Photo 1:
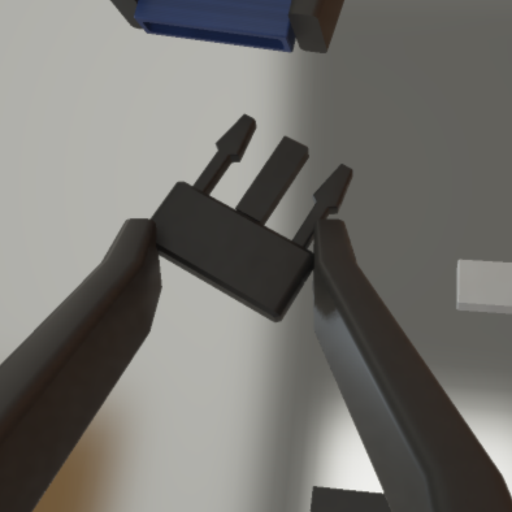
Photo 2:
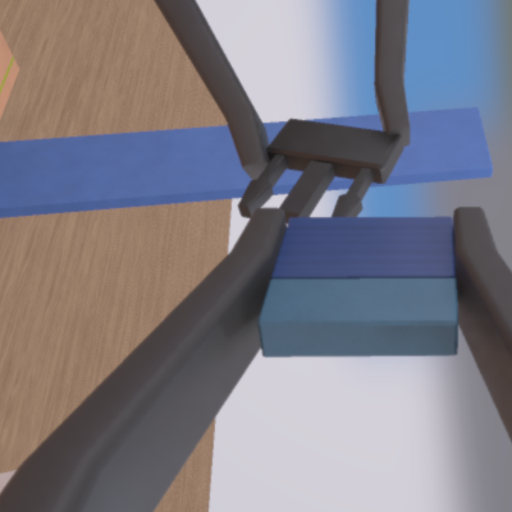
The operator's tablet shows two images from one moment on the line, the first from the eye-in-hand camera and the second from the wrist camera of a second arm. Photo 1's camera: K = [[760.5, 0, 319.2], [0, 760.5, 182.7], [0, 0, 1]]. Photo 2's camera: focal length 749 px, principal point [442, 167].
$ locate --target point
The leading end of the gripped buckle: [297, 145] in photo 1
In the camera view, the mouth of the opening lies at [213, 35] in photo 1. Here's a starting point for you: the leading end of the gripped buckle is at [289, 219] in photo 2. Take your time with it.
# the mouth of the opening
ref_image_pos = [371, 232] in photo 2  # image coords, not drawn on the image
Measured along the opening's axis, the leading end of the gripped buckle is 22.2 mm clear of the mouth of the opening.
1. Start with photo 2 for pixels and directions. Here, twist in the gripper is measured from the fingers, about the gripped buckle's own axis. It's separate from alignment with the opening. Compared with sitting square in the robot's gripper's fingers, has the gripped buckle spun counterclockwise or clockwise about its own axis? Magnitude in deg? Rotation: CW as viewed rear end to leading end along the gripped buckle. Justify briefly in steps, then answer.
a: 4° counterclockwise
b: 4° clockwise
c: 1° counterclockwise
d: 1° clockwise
Across its leading end, its midline runs from [239, 210] to [341, 229]
Square in the fingers, that would run from [239, 213] to [341, 226]
So it's rolled about 4° counterclockwise
=> a

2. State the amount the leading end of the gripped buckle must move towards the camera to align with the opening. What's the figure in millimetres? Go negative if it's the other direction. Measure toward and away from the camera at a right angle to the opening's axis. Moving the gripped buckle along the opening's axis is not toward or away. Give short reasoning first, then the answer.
Photo 2: leading end at [289, 219], opening at [371, 232]
Photo 1: leading end at [297, 145], opening at [213, 35]
Let g be the gap along the axis, d the offset away from photo 2's camera, and s the offset to the right in photo 2
s ≈ -21.9 mm
In photo 2 it looks 1.0 mm out along the axis: 0.56 g - 0.83 d - 0.09 s = 1.0
In photo 1 it looks 20.9 mm out along the axis: 0.93 g + 0.31 d + 0.21 s = 20.9
Solving: g = 22.1 mm, d = 16.1 mm
=> 16.1

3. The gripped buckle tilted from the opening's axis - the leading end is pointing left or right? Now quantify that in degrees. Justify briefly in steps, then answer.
Leading end at [289, 219]
30 mm back along its center line: [331, 155]
If it were straight, that would be at [304, 168]
The difference has a component of 24.2 px right
At about 3.22 px/mm, that's 24.2 / 3.22 = 7.5 mm
Its rear end leans asin(7.5 / 30) = 14° that way, so its leading end points left
=> 14° left

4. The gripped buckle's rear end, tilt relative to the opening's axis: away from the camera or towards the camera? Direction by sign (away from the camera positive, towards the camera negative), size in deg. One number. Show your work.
Leading end at [289, 219]
30 mm back along its center line: [331, 155]
If it were straight, that would be at [304, 168]
The difference has a component of 22.2 px towards the camera
At about 2.77 px/mm, that's 22.2 / 2.77 = 8.0 mm
Its rear end leans asin(8.0 / 30) = 15° that way, so its leading end points away from the camera
=> -15

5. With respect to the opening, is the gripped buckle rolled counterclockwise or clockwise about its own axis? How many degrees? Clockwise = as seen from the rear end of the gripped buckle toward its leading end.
2° clockwise

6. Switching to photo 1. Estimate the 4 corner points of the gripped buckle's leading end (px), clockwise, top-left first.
[243, 112], [353, 169], [352, 177], [245, 122]

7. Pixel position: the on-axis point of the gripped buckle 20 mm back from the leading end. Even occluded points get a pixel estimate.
[255, 207]

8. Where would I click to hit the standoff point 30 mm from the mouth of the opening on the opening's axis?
[185, 147]

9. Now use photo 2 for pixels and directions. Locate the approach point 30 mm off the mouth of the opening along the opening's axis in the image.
[378, 174]

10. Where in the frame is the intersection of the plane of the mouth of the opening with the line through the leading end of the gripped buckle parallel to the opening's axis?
[275, 266]

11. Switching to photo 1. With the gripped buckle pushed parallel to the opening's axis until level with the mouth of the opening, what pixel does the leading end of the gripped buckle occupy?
[314, 64]
